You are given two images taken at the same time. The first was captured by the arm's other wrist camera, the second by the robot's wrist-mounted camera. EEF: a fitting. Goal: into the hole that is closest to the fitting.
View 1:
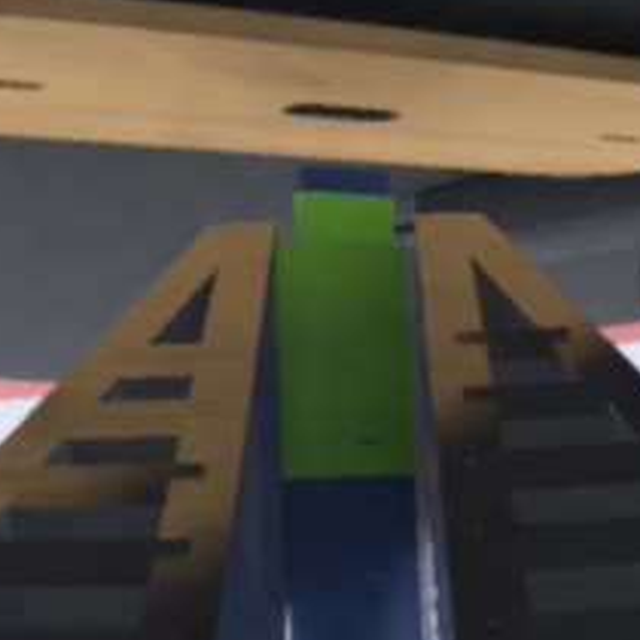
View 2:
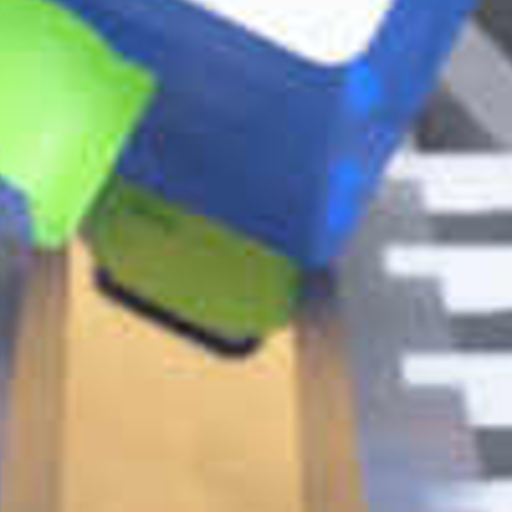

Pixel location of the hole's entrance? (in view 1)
[342, 113]
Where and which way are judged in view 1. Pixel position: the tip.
[342, 170]
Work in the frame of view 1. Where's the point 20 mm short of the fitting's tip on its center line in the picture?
[355, 457]
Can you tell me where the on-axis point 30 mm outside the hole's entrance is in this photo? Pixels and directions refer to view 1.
[360, 538]
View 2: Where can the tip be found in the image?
[180, 298]
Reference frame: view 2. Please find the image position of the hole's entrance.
[179, 299]
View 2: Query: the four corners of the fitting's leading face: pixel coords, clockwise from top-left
[119, 247], [259, 318], [242, 349], [102, 277]
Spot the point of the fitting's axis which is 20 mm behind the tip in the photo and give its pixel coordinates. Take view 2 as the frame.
[180, 164]
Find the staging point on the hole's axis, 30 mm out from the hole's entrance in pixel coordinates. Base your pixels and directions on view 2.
[178, 87]
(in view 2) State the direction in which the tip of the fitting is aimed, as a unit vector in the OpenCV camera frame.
[-0.02, 0.40, 0.92]
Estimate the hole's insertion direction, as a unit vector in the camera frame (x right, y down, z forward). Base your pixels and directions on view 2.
[-0.02, 0.40, 0.92]
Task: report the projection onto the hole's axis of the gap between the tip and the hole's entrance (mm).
4.4 mm
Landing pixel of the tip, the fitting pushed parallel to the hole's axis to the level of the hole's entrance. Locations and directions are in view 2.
[180, 322]
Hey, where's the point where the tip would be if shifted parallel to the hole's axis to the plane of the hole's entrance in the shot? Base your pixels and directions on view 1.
[340, 109]
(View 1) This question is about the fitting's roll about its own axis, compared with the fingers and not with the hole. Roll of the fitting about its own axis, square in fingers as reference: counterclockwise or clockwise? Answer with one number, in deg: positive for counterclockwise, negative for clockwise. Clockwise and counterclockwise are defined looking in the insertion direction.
-28
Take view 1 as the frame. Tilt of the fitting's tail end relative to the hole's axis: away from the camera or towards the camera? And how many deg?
0 deg
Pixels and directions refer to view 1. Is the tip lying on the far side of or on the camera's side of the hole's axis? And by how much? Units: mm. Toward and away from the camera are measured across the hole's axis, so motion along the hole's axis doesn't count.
Camera's side, 1.1 mm
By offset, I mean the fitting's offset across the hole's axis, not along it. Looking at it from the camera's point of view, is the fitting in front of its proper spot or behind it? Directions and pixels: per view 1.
front
